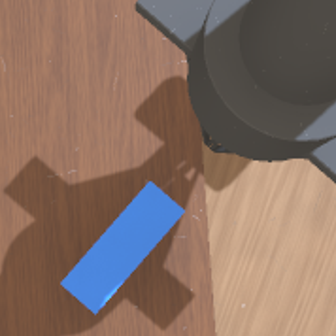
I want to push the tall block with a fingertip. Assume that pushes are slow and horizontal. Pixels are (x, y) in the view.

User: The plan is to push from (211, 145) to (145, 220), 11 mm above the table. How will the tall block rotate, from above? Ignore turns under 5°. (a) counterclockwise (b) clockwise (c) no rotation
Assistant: c
